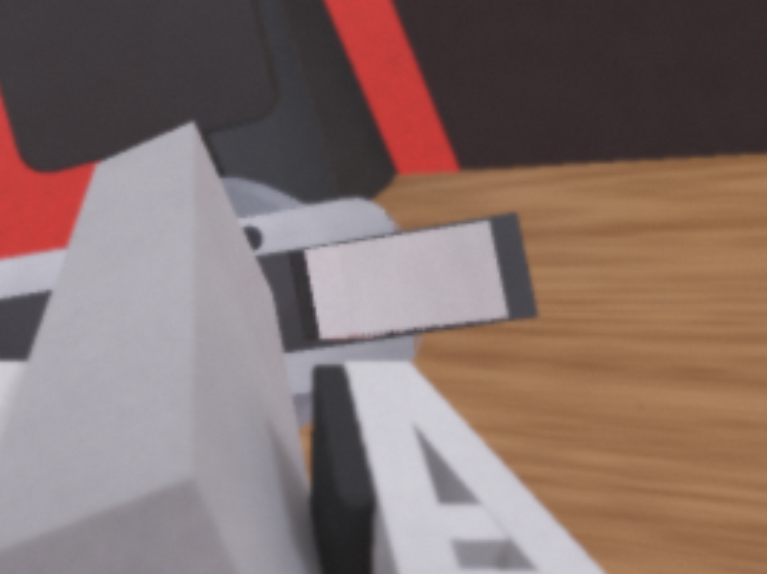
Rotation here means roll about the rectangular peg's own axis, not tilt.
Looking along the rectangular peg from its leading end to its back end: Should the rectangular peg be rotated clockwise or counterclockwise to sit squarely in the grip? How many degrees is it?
23° counterclockwise
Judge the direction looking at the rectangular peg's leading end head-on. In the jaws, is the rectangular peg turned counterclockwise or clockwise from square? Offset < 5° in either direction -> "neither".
Clockwise
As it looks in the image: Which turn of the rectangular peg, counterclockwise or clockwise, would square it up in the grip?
Clockwise
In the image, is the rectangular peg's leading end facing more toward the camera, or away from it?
Away
